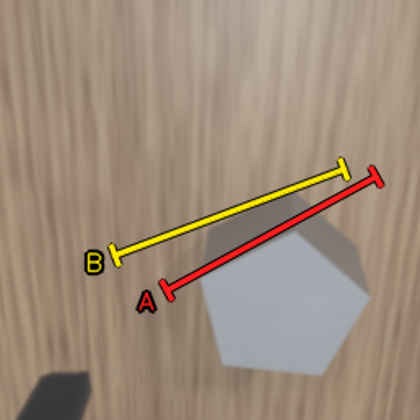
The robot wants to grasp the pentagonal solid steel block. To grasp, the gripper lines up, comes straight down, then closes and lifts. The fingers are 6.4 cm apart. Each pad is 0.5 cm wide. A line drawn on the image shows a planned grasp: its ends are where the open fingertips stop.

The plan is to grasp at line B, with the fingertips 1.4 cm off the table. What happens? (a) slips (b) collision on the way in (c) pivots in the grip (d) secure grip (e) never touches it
e
